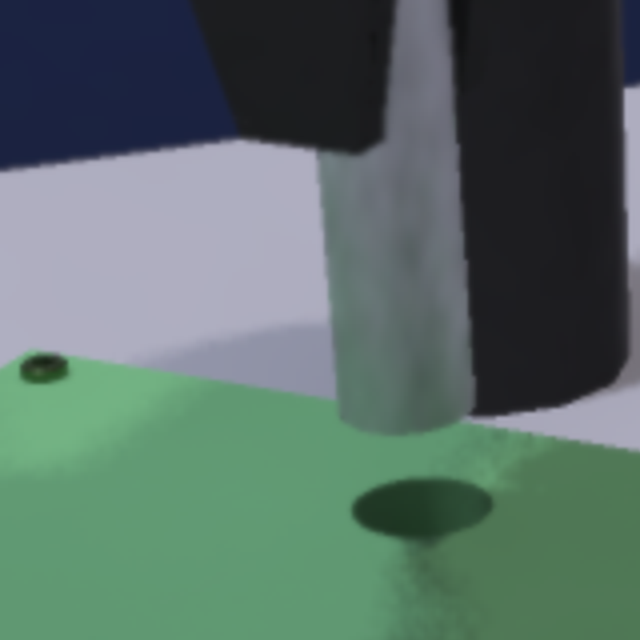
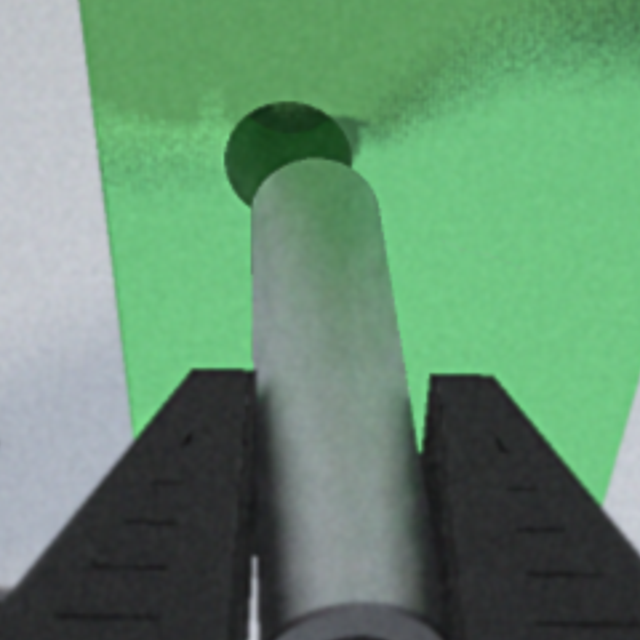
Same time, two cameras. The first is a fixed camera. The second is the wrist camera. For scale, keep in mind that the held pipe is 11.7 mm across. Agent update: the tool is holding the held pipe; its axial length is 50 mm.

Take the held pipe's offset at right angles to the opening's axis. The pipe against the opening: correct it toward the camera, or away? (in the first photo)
away
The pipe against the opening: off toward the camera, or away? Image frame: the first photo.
toward the camera
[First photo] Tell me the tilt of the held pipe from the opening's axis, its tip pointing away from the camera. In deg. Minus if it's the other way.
2
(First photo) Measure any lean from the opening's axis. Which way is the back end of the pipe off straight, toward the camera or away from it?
Toward the camera, by 2°.
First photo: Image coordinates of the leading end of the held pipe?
(406, 405)
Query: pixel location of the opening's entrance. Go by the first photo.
(422, 507)
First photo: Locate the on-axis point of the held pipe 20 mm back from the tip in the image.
(389, 189)
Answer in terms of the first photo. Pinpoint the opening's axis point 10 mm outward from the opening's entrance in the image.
(417, 402)
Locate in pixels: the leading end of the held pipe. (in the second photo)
(315, 218)
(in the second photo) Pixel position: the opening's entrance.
(288, 163)
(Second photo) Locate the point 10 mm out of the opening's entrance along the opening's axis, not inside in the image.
(288, 217)
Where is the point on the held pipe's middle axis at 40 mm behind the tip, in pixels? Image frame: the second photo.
(344, 541)
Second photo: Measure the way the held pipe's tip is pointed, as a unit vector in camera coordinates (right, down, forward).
[-0.07, -0.73, 0.68]
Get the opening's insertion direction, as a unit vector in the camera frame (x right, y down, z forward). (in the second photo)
[-0.03, -0.72, 0.69]
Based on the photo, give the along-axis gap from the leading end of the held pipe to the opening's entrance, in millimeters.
11 mm
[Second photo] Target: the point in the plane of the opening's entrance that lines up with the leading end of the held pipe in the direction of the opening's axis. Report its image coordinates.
(314, 160)
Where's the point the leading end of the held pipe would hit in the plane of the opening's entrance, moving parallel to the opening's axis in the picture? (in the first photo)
(412, 518)
